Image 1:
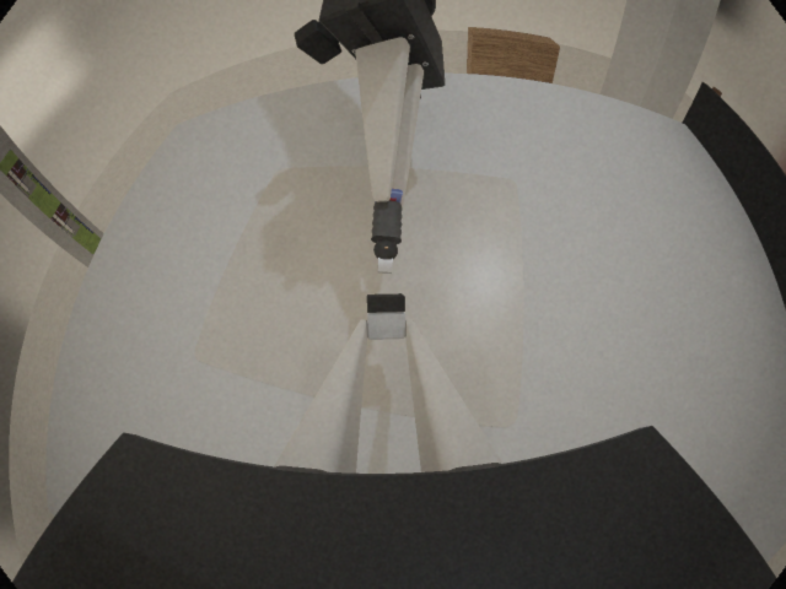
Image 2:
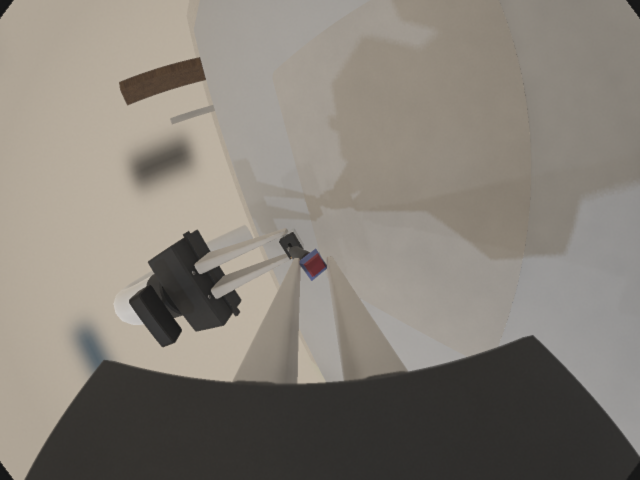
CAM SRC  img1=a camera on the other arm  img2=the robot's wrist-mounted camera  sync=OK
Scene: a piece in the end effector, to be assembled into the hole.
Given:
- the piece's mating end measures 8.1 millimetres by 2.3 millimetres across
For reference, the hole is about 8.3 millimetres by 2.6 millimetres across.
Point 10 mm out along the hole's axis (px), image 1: (385, 277)
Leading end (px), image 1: (384, 272)
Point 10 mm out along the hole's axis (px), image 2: (290, 250)

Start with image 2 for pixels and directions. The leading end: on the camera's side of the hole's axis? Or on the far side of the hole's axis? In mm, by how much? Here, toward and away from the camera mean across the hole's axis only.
0.1 mm to the camera's side
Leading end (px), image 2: (290, 251)

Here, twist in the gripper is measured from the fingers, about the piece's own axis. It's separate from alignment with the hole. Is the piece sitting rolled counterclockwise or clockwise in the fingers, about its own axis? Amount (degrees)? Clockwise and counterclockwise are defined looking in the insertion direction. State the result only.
30° counterclockwise

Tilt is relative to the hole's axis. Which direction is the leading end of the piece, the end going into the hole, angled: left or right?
left

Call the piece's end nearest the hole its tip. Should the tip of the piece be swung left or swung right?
It should be swung right.
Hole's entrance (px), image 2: (291, 247)
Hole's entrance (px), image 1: (385, 295)
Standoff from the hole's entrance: 12.5 mm
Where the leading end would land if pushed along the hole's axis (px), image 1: (385, 295)

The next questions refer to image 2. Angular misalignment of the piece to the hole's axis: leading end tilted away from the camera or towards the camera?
Away
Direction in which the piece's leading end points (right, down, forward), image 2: [-0.42, -0.13, 0.90]
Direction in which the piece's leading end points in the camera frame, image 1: [-0.03, 0.94, -0.33]
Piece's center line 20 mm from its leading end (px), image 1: (386, 241)
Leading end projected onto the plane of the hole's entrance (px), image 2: (291, 247)
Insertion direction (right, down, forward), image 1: [0.02, 1.00, 0.09]
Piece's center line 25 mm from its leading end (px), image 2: (299, 257)
